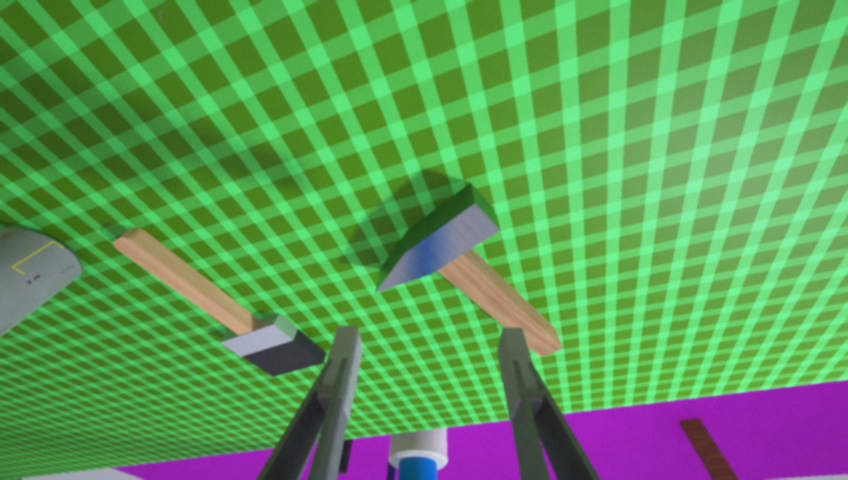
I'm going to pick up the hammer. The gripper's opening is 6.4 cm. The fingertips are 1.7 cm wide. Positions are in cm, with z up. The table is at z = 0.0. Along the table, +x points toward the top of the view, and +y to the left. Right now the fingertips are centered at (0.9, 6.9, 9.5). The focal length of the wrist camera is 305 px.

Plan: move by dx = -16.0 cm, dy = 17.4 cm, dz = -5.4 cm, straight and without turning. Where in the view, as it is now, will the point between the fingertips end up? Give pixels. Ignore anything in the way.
(242, 386)

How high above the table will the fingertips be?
4.0 cm

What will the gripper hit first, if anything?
Nothing

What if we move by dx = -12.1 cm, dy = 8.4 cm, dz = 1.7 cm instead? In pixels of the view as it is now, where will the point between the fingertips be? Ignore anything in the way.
(301, 465)

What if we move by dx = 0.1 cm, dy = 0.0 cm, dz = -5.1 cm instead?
(430, 263)
